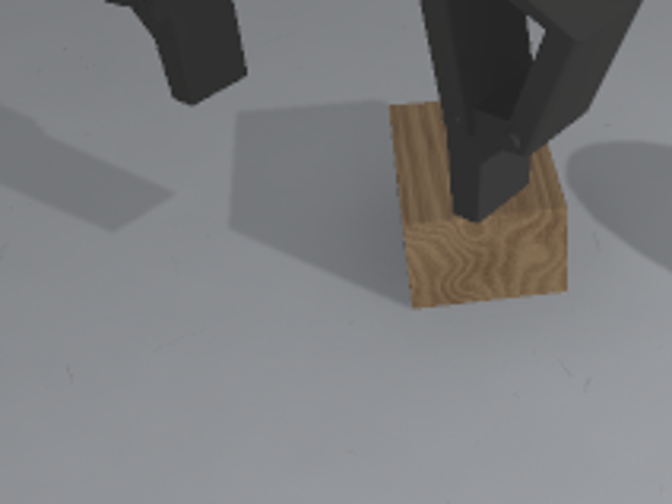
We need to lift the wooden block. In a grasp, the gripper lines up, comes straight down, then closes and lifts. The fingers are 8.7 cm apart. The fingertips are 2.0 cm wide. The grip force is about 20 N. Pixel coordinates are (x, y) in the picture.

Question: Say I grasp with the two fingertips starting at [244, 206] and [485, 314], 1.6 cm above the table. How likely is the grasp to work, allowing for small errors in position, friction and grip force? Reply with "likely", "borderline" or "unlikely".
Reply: unlikely
